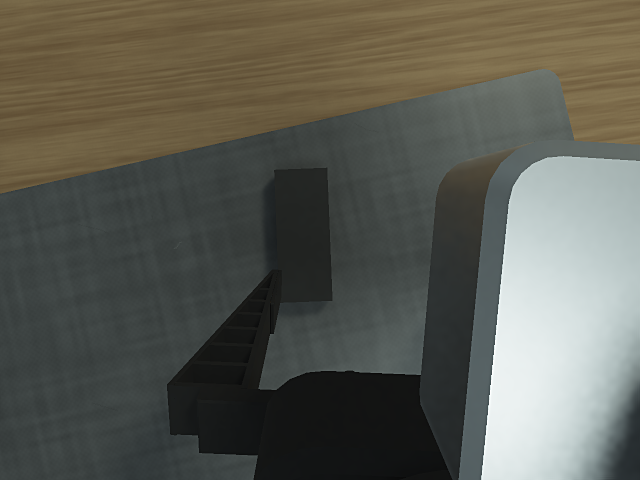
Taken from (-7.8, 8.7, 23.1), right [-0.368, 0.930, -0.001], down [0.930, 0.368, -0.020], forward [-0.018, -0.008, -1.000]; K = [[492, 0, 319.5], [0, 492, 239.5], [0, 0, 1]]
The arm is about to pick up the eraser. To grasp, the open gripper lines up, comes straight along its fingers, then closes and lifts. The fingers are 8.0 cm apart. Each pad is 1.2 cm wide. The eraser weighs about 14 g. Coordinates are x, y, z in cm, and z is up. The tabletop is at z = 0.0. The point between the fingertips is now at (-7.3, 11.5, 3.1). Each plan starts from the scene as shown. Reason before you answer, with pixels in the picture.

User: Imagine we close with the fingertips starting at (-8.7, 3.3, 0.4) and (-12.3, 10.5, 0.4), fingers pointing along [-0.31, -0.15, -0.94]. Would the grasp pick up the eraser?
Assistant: Open fingertips: (220, 190) and (392, 174)
Their height above the table: 0.4 cm
Way in: clear.
The fingers overlap it by 1.2 cm from their tips.
Width at the pads: 2.4 cm
Once gripped, the pads press on it head-on.
Weight: about 14 g
Center of mass: (303, 235)
The pads can hold that.
Answer: Yes

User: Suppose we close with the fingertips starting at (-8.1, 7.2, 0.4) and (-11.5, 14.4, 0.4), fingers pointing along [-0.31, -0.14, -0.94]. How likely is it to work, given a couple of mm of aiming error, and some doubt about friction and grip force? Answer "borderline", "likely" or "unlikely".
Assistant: Open fingertips: (292, 232) and (465, 222)
Their height above the table: 0.4 cm
Way in: a finger hits the eraser at (285, 253).
Answer: unlikely

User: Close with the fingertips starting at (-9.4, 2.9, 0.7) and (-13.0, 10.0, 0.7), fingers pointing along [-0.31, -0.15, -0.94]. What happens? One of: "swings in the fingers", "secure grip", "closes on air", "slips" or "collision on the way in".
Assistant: Open fingertips: (215, 171) and (389, 155)
Their height above the table: 0.7 cm
Way in: clear.
The fingers overlap it by 0.8 cm from their tips.
Width at the pads: 2.3 cm
Once gripped, the pads press on it head-on.
Weight: about 14 g
Center of mass: (303, 235)
The pads can hold that.
Answer: secure grip

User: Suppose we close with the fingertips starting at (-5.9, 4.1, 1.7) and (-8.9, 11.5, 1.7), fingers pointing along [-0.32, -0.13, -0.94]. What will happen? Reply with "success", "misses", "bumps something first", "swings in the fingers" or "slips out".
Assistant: Open fingertips: (206, 253) and (390, 252)
Their height above the table: 1.7 cm
Way in: clear.
Between the pads: nothing. They close 0.2 cm short of it.
Answer: misses

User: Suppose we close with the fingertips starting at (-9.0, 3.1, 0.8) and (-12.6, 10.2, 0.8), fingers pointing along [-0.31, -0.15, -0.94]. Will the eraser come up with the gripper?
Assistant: Open fingertips: (215, 181) and (390, 165)
Their height above the table: 0.8 cm
Way in: clear.
The fingers overlap it by 0.8 cm from their tips.
Width at the pads: 2.3 cm
Once gripped, the pads press on it head-on.
Weight: about 14 g
Center of mass: (303, 235)
The pads can hold that.
Answer: Yes.
